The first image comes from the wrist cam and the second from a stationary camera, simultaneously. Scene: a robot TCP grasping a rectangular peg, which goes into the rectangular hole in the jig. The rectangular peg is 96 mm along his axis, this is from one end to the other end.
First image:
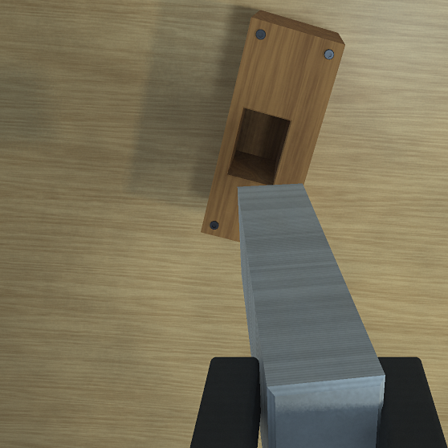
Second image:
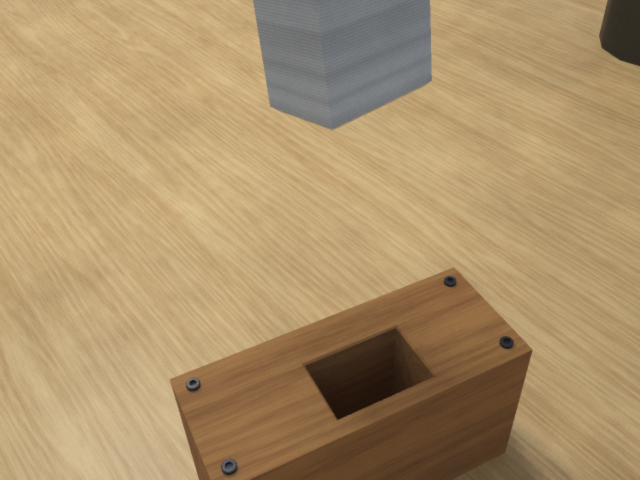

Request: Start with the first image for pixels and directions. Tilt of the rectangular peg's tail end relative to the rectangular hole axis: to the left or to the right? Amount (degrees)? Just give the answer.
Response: Right, 9°

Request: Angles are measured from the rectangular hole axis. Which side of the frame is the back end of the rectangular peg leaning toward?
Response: Right

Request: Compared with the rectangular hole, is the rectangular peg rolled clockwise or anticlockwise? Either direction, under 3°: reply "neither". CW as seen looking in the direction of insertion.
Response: Anticlockwise

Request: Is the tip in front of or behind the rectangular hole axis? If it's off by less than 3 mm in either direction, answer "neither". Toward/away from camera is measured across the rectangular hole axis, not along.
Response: neither

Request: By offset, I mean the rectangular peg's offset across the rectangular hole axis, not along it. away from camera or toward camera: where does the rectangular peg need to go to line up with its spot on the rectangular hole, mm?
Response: toward camera, 1.0 mm

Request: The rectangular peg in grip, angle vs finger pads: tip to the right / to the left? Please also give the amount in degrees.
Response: Left, 9°
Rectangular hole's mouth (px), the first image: (258, 148)
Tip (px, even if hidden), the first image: (270, 228)
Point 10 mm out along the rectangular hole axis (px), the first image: (256, 154)
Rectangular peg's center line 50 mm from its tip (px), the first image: (291, 313)
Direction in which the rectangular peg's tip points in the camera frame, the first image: [-0.15, -0.41, 0.90]
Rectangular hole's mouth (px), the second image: (368, 369)
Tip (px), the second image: (352, 98)
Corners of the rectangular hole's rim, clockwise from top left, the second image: (304, 364), (396, 326), (434, 375), (337, 418)
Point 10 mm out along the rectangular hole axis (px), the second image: (369, 347)
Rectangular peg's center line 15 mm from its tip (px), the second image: (345, 31)
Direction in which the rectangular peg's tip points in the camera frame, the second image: [0.11, 0.83, 0.55]
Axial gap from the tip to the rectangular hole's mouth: 0.0846 m
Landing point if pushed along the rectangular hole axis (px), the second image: (352, 345)
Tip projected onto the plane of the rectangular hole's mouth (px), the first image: (280, 155)
